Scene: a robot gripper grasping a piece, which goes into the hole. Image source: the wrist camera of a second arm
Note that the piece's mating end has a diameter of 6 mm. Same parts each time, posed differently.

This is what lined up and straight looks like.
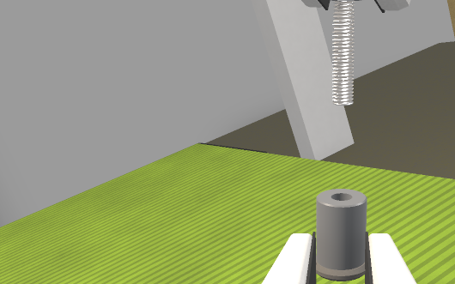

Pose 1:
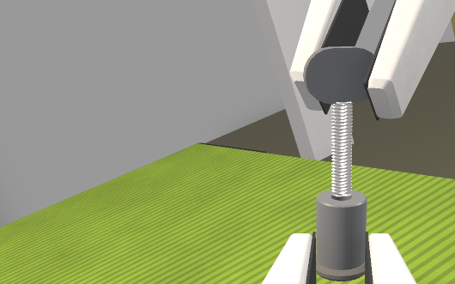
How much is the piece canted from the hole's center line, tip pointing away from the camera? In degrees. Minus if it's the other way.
-0.1
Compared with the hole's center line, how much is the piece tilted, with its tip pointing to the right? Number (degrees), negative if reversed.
0.3
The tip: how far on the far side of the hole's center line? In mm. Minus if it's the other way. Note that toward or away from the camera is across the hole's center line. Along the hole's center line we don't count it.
0
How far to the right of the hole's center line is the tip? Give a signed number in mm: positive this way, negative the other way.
0
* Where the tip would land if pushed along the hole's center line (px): (341, 196)

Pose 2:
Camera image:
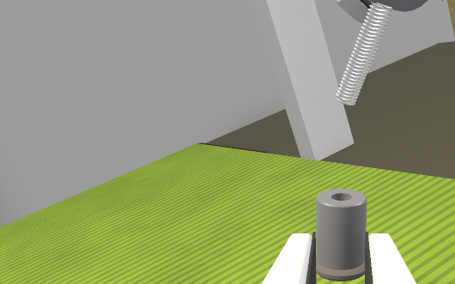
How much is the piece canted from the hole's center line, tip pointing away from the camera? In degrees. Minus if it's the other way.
9.7
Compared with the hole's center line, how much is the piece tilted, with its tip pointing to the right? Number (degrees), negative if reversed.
-19.6
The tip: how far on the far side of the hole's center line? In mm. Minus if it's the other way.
-3
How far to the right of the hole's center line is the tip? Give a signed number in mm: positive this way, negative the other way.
1
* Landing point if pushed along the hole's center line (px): (343, 200)

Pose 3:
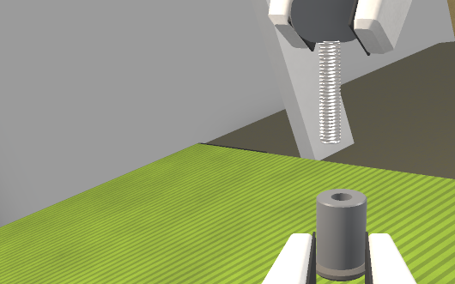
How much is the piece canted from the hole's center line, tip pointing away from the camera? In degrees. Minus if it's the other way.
-0.2
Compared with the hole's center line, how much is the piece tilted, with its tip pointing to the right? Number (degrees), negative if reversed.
0.5
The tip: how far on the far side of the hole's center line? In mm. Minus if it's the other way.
-2
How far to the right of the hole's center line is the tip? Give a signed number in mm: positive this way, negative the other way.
-3
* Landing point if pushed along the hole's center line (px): (330, 199)

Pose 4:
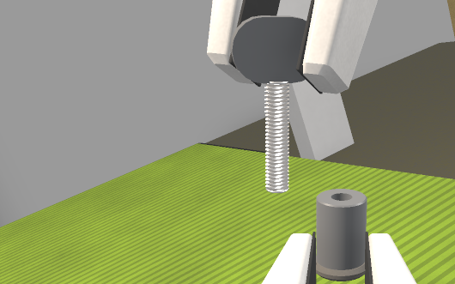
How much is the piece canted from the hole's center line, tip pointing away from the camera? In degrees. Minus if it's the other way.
0.7
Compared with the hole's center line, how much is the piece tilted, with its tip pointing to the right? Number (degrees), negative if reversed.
-1.6
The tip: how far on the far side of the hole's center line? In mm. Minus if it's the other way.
-22
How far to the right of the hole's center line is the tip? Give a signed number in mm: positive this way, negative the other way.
-18
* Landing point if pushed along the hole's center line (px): (278, 226)

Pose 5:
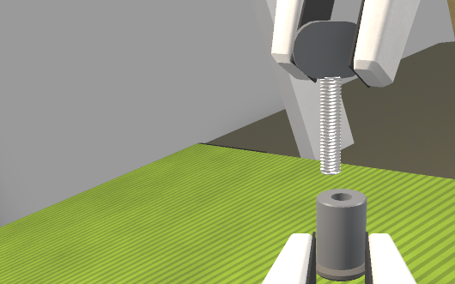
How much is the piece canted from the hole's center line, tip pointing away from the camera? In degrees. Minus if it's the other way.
0.0
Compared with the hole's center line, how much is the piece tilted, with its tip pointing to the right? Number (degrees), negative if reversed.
0.0
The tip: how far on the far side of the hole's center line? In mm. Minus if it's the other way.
0
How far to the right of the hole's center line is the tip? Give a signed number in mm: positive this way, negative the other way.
-3
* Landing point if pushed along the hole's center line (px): (330, 196)

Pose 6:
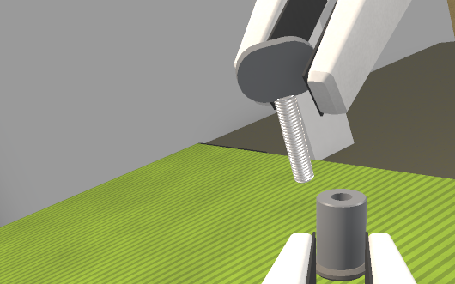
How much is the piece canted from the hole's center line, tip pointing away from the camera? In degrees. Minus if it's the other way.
18.3
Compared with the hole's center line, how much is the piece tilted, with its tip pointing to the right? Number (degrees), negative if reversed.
9.9
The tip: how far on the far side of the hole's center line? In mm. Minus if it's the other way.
0
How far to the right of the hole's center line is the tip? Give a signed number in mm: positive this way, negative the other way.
-11
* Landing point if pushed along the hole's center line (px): (304, 197)

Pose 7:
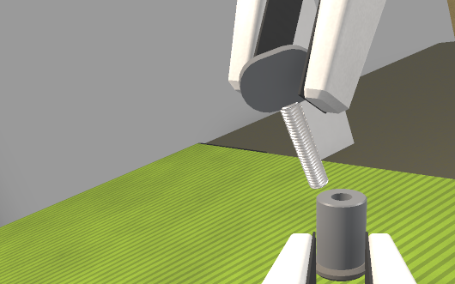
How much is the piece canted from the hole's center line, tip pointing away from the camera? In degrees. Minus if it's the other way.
16.2
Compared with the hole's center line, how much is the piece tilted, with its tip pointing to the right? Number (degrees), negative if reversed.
16.8
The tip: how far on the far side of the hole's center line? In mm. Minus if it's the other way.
1
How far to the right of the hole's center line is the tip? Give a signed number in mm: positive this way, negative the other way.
-7
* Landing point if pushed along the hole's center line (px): (319, 195)
